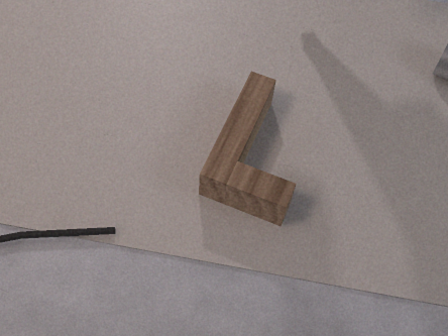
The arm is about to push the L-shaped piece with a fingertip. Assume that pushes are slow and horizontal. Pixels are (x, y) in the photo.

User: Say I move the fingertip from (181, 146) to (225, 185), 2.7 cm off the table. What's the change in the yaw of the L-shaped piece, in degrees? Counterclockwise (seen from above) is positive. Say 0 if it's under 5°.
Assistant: 22
